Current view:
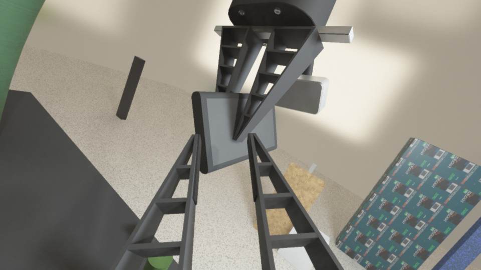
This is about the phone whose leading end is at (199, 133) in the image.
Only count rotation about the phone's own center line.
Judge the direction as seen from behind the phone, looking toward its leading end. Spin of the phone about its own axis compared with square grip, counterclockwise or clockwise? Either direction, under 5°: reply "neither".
clockwise
